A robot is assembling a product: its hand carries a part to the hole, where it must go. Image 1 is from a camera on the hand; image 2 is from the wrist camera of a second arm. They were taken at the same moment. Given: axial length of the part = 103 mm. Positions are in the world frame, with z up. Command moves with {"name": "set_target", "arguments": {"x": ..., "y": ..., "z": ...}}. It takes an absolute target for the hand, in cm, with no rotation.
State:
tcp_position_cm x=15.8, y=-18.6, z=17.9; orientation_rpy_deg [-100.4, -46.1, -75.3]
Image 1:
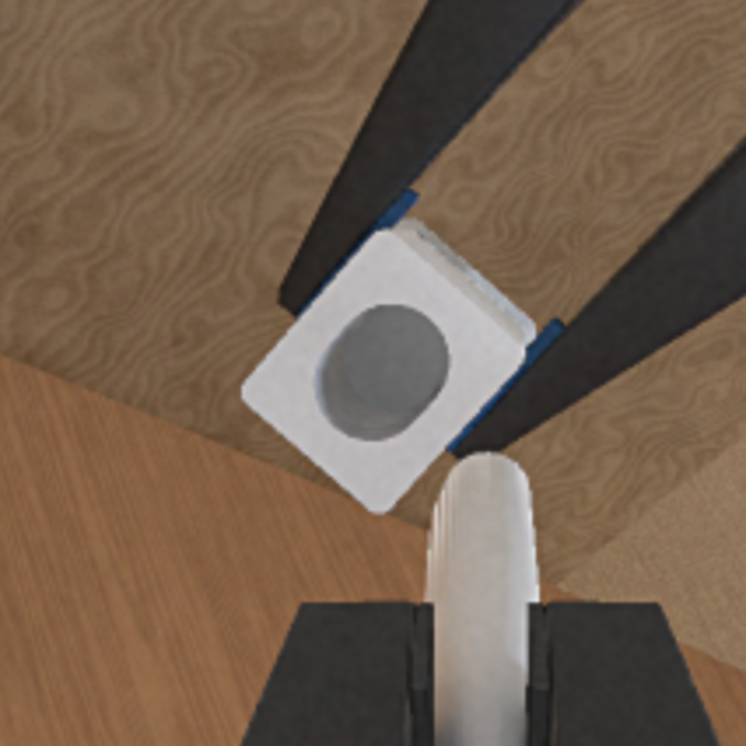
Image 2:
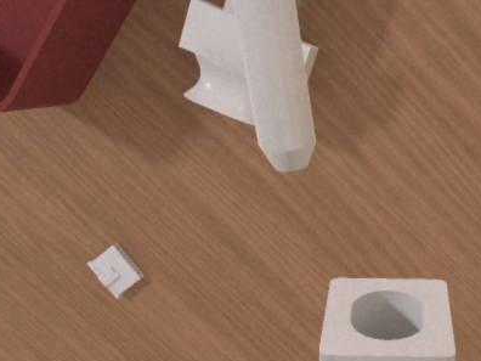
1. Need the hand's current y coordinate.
-18.6 cm

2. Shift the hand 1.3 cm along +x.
{"name": "set_target", "arguments": {"x": 17.1, "y": -18.6, "z": 17.9}}
